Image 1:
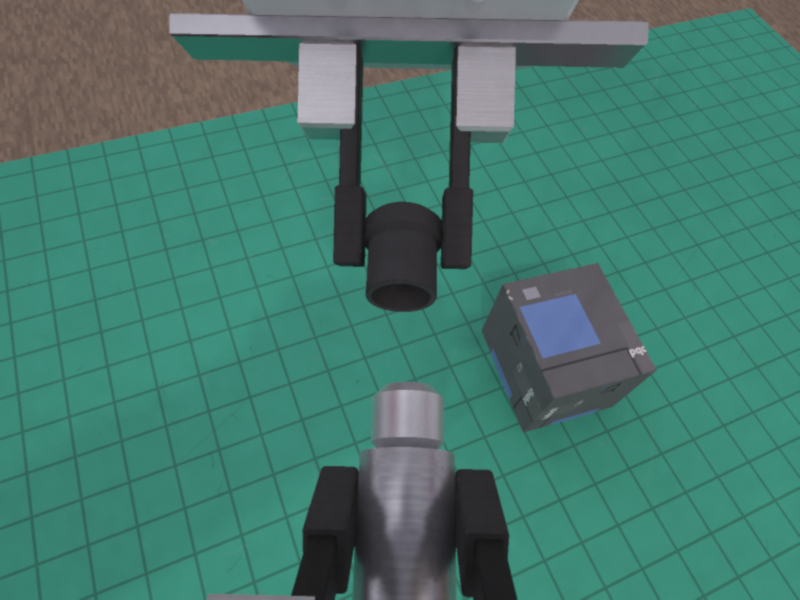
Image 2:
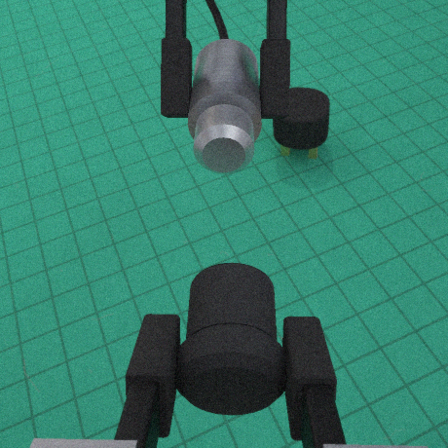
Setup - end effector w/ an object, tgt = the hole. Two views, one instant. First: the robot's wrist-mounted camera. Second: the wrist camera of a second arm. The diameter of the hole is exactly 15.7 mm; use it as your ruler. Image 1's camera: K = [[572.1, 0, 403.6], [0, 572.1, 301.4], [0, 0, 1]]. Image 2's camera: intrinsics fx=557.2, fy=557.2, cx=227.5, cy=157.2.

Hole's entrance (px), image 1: (401, 297)
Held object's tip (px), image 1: (408, 388)
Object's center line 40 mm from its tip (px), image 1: (404, 594)
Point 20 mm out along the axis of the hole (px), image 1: (398, 370)
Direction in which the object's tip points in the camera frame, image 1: [0.02, -0.92, 0.38]
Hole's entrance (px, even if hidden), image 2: (232, 289)
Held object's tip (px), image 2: (223, 155)
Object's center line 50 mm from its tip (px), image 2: (226, 62)
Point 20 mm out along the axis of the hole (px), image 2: (233, 224)
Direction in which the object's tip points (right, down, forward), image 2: [-0.01, 0.59, -0.80]
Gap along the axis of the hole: 29.2 mm
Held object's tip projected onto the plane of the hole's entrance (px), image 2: (220, 244)
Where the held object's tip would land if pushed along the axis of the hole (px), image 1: (411, 270)

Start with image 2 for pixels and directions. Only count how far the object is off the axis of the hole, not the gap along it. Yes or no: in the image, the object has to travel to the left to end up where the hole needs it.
No

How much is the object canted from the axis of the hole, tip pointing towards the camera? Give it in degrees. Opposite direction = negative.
3

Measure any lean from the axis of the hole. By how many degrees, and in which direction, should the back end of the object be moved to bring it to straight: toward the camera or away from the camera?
3°, toward the camera

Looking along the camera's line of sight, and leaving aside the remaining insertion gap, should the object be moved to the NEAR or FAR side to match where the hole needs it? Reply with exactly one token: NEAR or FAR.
FAR

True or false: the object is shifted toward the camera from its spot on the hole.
True

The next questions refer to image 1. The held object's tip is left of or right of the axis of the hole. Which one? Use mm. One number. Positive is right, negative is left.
2.4

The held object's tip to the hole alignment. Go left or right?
Left
